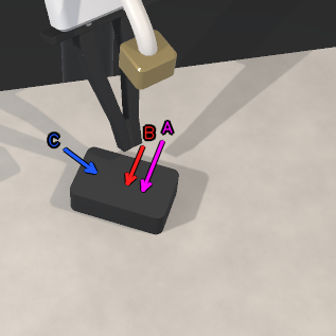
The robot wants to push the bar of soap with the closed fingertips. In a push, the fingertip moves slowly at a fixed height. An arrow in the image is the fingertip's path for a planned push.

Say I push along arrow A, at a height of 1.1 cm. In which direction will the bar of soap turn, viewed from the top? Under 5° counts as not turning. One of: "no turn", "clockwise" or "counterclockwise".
clockwise
